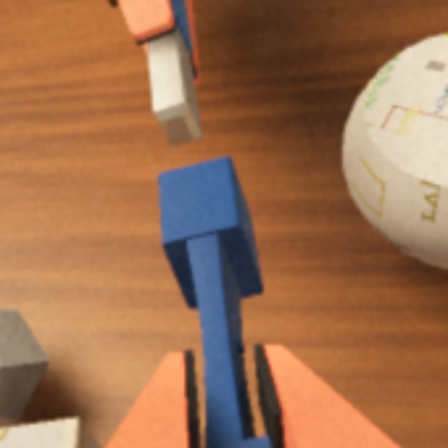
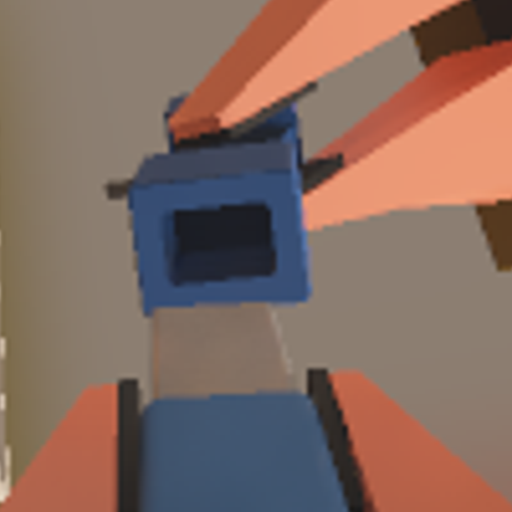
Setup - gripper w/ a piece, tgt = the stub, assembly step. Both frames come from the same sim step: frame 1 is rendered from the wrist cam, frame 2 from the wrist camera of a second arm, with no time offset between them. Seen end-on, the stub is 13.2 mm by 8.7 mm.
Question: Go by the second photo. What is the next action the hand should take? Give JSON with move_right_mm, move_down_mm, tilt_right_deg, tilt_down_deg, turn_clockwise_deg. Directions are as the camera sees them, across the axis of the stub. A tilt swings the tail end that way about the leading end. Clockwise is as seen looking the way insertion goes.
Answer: {"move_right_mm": -1.8, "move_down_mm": 4.7, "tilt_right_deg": -5, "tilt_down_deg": 0, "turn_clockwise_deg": -4}
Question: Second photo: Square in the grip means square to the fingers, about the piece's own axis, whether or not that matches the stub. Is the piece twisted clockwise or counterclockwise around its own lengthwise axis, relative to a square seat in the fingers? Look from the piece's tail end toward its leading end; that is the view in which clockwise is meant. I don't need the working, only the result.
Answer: counterclockwise
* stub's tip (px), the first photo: (179, 130)
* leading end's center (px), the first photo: (206, 197)
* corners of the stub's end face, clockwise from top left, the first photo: (159, 119), (184, 110), (199, 141), (174, 149)
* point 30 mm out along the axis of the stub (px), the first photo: (191, 224)
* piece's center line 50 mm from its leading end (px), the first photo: (229, 395)
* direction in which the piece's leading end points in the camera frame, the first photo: [-0.04, -0.56, 0.83]
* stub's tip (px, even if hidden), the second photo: (212, 341)
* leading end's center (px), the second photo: (218, 243)
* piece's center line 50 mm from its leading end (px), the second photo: (231, 169)
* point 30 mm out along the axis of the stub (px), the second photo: (202, 274)
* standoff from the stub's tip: 26 mm
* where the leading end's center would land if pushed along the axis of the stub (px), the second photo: (229, 296)
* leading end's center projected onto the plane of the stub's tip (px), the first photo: (194, 118)
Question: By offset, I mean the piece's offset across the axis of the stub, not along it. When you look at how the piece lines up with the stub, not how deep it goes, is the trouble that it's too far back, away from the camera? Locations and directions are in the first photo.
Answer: No
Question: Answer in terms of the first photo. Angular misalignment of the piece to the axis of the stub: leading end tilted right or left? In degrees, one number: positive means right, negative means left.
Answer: 1
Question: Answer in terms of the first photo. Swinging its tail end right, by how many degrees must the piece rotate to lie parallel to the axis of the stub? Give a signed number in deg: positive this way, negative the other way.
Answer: 1
